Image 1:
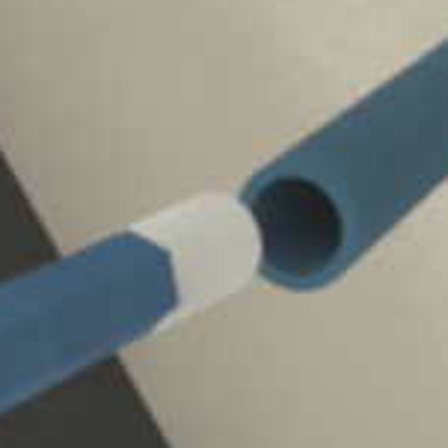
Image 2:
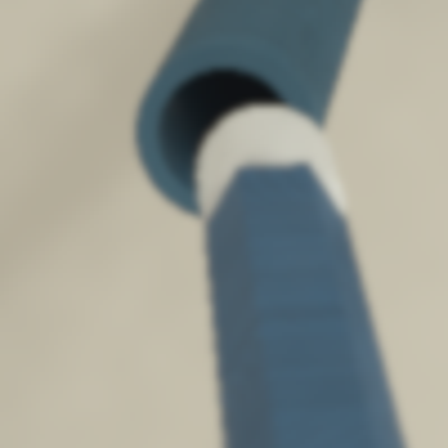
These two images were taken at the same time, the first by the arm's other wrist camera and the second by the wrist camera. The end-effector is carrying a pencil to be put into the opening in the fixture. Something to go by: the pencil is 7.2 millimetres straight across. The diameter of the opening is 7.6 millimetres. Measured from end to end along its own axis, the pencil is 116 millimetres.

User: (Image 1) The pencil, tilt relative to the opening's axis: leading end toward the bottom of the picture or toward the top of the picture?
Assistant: down

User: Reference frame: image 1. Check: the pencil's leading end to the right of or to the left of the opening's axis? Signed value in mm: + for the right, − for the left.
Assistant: -2.7

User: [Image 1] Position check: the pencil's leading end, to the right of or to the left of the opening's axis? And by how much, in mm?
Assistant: 2.7 mm left

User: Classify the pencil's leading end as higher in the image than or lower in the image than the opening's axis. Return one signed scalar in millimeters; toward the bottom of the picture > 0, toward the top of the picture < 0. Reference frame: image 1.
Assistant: -0.9

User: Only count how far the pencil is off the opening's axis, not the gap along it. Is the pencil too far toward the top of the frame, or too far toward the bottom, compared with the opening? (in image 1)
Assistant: Too far toward the top

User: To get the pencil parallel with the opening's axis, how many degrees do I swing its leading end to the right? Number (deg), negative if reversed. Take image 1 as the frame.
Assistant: -7

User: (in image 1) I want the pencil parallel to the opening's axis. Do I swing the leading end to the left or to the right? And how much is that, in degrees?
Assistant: 7° left
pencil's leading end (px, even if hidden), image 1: (224, 238)
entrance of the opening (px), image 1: (295, 225)
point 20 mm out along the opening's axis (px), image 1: (186, 313)
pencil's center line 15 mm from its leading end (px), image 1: (109, 294)
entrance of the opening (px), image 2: (225, 134)
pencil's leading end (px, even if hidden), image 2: (265, 168)
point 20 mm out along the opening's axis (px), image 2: (184, 229)
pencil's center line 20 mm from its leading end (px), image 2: (283, 269)
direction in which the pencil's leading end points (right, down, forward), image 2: [-0.12, -0.16, 0.98]
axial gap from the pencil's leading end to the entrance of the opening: 7.3 mm
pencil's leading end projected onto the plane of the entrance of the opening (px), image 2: (277, 136)
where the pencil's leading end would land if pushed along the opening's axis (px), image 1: (262, 210)
